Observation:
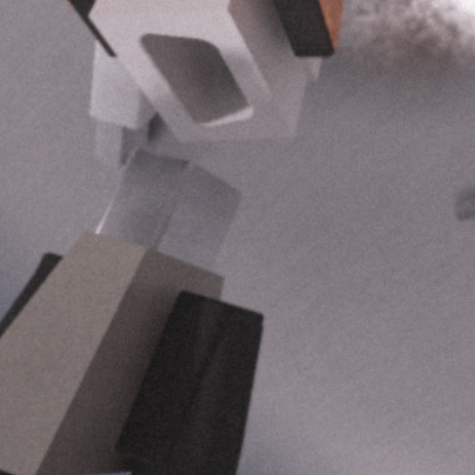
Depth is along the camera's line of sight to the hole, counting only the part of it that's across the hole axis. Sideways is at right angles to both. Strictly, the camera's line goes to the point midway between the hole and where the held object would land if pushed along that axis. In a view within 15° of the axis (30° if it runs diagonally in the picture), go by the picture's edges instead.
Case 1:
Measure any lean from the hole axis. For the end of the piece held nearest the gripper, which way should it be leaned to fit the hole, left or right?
right

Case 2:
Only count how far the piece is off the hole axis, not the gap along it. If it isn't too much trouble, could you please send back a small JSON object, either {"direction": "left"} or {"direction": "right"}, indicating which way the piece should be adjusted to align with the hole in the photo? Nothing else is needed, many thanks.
{"direction": "left"}

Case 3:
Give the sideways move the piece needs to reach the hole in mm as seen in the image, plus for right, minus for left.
-3 mm

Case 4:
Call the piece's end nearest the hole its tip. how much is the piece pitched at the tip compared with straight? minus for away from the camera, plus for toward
+20°

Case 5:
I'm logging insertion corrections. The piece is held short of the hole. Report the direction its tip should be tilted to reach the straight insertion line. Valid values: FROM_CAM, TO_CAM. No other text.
FROM_CAM

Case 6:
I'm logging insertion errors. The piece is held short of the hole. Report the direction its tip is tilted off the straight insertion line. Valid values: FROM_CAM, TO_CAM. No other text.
TO_CAM

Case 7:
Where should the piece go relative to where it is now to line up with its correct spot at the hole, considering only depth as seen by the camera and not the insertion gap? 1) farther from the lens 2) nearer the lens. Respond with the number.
1

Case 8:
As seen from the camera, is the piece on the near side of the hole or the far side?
near
